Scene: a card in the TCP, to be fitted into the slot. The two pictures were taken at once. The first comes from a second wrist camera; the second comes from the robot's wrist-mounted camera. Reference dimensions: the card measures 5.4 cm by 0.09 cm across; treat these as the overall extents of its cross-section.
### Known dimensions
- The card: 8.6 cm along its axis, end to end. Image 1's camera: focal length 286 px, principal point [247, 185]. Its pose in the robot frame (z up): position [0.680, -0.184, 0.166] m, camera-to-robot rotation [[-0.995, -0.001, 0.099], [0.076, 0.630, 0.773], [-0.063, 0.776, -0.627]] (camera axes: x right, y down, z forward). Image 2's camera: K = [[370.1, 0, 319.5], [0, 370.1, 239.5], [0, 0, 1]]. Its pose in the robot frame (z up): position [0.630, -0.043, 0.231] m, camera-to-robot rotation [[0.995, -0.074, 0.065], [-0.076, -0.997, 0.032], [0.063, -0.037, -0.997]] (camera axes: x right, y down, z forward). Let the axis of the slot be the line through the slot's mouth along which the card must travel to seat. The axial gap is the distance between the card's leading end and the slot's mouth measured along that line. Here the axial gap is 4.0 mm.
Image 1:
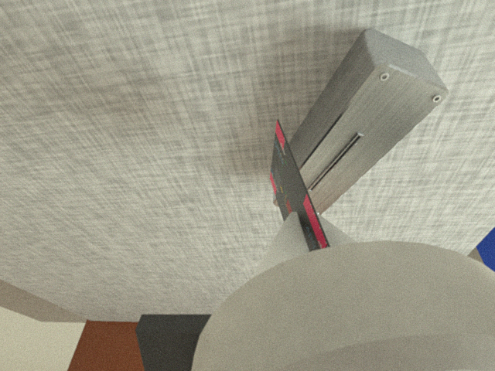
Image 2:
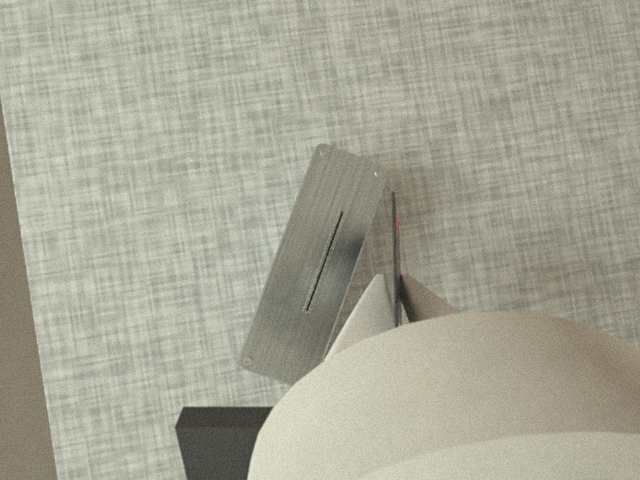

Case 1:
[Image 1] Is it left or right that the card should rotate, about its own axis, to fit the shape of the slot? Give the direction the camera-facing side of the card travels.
Right
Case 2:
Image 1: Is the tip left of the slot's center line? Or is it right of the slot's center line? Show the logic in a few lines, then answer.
Tip at [273, 152], slot at [332, 166]
Gap along the axis ≈ 4.0 mm
Pushed straight in, it lands at [273, 148]
Its miss has a component of 57.2 px left
Scale that way ≈ 1.65 px/mm
Offset = 57.2 / 1.65 = 34.7 mm
Answer: Left
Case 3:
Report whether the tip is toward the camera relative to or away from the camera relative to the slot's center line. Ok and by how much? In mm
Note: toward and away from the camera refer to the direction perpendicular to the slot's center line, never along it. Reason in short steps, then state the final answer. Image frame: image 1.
Tip at [273, 152], slot at [332, 166]
Gap along the axis ≈ 4.0 mm
Pushed straight in, it lands at [273, 148]
Its miss has a component of 24.2 px toward the camera
Scale that way ≈ 1.14 px/mm
Offset = 24.2 / 1.14 = 21.2 mm
Answer: 21.2 mm toward
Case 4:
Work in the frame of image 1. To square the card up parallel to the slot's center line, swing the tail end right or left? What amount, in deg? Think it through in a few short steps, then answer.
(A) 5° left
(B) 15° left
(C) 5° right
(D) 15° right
Tip at [273, 152]
30 mm back along its center line: [288, 195]
If it were straight, that would be at [273, 193]
The difference has a component of 14.6 px right
At about 1.89 px/mm, that's 14.6 / 1.89 = 7.7 mm
Its tail end leans asin(7.7 / 30) = 15° that way, so its tip points left
Answer: B
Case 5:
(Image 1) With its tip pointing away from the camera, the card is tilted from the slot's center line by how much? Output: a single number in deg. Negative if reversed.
-10
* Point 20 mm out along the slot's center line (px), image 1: [336, 191]
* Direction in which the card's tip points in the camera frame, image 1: [-0.23, -0.82, 0.53]
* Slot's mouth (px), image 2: [325, 260]
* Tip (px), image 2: [400, 287]
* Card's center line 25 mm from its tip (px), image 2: [399, 286]
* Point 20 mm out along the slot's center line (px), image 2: [328, 261]
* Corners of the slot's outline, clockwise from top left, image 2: [340, 212], [343, 213], [309, 308], [306, 307]
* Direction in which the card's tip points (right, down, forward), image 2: [0.23, 0.14, 0.96]
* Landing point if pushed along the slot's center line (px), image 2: [398, 286]
